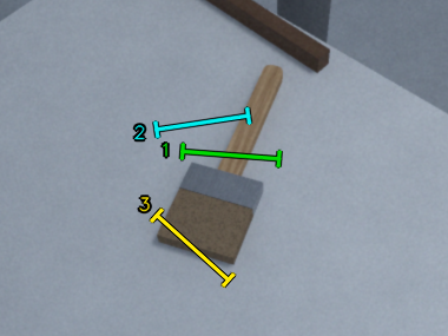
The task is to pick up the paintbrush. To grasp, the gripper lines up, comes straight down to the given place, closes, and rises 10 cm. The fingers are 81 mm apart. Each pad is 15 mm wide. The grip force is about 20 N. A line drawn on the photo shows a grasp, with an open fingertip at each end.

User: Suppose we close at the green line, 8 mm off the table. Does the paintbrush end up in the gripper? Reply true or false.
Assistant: true
